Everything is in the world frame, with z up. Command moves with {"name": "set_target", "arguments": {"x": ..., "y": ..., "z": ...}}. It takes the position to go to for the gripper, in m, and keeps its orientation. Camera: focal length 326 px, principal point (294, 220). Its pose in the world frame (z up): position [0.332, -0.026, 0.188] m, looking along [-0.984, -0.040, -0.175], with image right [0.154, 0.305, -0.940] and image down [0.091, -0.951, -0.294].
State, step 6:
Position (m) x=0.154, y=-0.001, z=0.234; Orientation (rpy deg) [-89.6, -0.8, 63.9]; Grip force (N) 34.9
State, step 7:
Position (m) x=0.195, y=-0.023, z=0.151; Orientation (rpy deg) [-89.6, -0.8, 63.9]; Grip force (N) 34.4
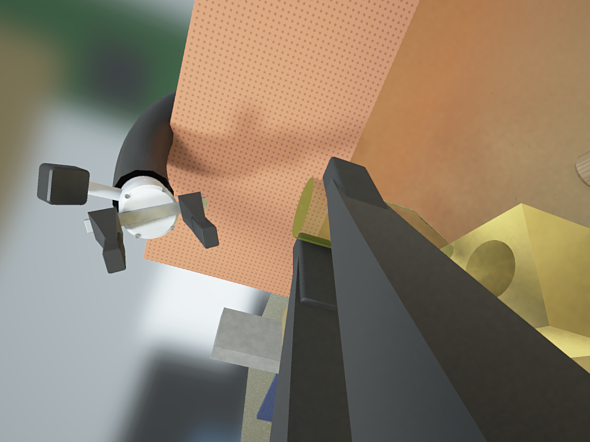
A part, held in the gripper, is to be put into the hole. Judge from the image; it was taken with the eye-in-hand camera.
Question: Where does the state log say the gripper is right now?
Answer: x=0.195, y=-0.023, z=0.151
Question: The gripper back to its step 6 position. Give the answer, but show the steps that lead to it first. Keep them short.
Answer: Now at x=0.195, y=-0.023, z=0.151
Move by x=-0.041, y=0.022, z=0.083
x: 0.195 - 0.041 = 0.154
y: -0.023 + 0.022 = -0.001
z: 0.151 + 0.083 = 0.234
So: {"name": "set_target", "arguments": {"x": 0.154, "y": -0.001, "z": 0.234}}
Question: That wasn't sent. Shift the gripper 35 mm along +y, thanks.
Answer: {"name": "set_target", "arguments": {"x": 0.195, "y": 0.012, "z": 0.151}}
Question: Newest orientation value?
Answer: [-89.6, -0.8, 63.9]
